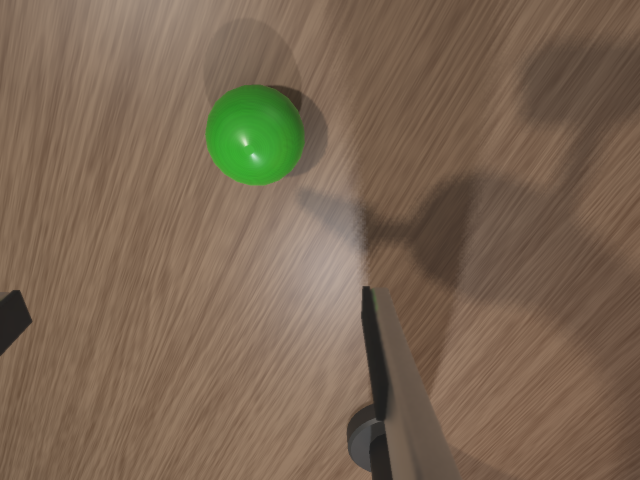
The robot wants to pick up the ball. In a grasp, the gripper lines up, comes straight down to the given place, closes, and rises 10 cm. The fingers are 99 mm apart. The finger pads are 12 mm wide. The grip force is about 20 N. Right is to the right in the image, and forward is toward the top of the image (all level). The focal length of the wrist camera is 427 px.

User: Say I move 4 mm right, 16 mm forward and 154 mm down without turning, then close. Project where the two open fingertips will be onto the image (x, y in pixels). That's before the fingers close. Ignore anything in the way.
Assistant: (179, 128) and (345, 126)

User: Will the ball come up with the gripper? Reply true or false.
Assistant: true

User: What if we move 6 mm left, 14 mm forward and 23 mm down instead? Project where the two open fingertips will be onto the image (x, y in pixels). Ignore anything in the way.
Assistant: (36, 228) and (338, 225)
